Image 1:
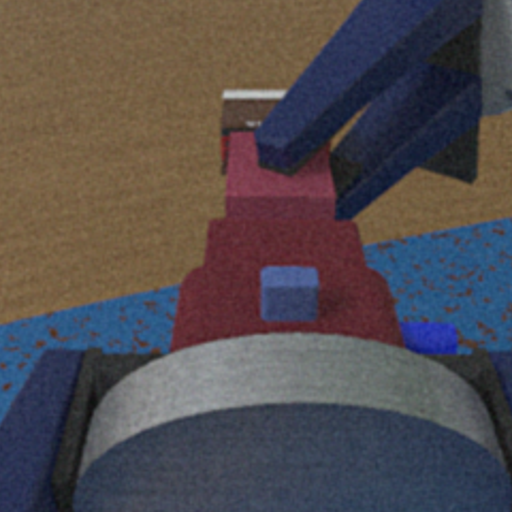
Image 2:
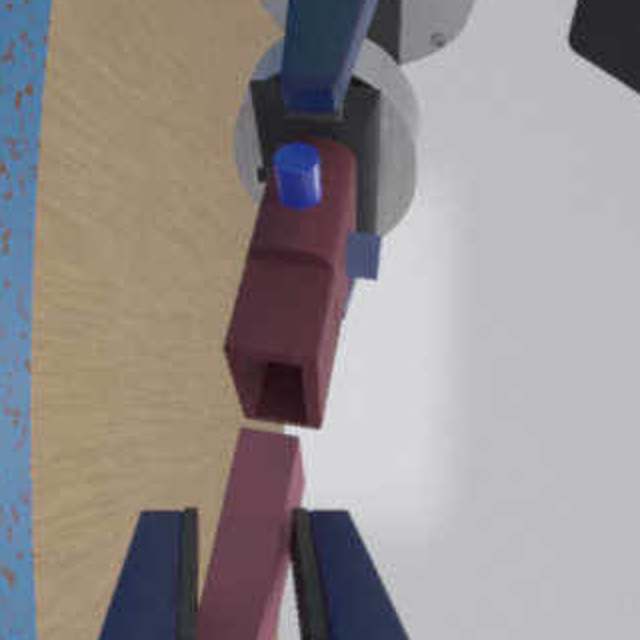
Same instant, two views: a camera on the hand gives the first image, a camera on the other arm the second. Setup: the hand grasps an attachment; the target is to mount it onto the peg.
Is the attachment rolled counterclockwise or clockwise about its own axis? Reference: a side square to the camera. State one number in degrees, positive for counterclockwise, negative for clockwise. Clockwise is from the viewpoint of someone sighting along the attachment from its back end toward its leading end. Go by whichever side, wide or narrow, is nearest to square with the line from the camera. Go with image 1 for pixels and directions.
-4.0

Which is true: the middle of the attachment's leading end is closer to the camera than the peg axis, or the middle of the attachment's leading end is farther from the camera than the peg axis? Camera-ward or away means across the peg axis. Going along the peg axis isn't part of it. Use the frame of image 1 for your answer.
farther

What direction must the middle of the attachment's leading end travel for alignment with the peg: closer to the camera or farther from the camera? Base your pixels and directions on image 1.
closer

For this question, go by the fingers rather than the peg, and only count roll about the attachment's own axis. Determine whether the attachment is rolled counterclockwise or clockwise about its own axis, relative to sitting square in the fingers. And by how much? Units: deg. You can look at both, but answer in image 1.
0.0 degrees

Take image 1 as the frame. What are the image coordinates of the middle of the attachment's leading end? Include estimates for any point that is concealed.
[282, 253]

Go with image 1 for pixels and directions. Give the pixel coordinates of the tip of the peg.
[279, 216]

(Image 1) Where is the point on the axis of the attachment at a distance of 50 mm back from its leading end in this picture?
[291, 423]

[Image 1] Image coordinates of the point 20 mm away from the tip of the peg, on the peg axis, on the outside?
[282, 265]

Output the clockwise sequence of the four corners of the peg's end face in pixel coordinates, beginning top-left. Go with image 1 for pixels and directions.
[225, 196], [335, 197], [332, 236], [225, 236]

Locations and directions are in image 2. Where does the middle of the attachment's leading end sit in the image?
[276, 392]

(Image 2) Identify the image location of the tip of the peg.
[275, 457]

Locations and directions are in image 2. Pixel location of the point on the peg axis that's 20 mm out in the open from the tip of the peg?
[296, 355]

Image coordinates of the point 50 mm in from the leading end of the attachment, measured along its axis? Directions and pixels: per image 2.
[321, 185]

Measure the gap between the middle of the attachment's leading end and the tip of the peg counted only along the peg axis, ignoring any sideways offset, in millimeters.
12 mm

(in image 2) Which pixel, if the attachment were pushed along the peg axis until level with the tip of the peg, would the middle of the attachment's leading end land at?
[263, 454]

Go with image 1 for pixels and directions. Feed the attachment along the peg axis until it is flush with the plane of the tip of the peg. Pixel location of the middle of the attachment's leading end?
[280, 225]
